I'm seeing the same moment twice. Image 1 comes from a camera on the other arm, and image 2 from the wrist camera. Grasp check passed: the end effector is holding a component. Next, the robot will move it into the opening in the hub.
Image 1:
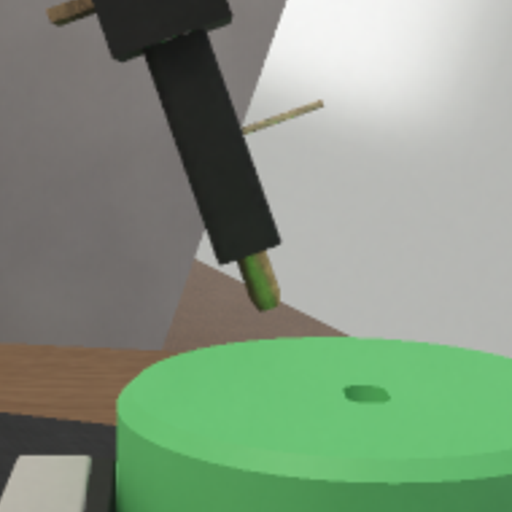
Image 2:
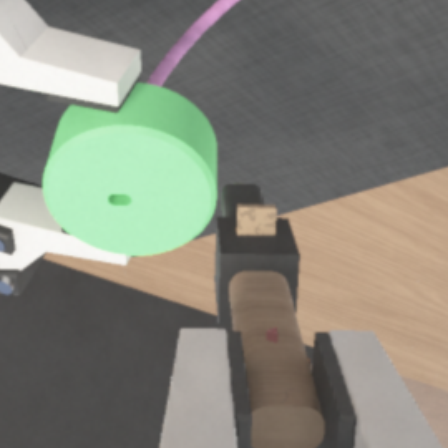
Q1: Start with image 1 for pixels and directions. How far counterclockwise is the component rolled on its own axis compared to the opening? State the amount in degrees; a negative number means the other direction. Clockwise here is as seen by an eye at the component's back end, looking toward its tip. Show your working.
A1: Across its tip, its midline runs from (258, 310) to (280, 302)
Matched to the opening, that would run from (258, 310) to (280, 302)
So it's rolled about 0°
Final answer: 0

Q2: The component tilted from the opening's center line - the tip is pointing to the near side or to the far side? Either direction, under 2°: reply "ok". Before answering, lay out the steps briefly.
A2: If it were straight, the component would be seen about 79° from end-on
It's seen about 80° from end-on
Its back end leans 80 - 79 = 1° to the far side, so its tip points to the near side
Final answer: ok

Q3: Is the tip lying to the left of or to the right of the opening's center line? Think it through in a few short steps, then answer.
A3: Tip at (269, 306), opening at (366, 394)
Gap along the axis ≈ 1.6 mm
Pushed straight in, it lands at (269, 323)
Its miss has a component of 95.8 px left
Scale that way ≈ 11.9 px/mm
Offset = 95.8 / 11.9 = 8.1 mm
Final answer: left

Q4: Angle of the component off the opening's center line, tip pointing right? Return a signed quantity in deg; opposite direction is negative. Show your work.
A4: Tip at (269, 306)
20 mm back along its center line: (198, 106)
If it were straight, that would be at (269, 94)
The difference has a component of 71.4 px left
At about 10.54 px/mm, that's 71.4 / 10.54 = 6.8 mm
Its back end leans asin(6.8 / 20) = 20° that way, so its tip points right
Final answer: 20

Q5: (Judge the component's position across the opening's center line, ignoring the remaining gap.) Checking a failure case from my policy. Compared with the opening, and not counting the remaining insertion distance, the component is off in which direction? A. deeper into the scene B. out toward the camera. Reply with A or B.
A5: A
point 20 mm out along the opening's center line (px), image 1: (366, 125)
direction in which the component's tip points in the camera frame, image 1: [0.34, 0.94, -0.04]
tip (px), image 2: (239, 188)
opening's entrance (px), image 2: (119, 199)
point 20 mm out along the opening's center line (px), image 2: (107, 273)
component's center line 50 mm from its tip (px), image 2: (265, 327)
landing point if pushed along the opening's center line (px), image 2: (239, 182)
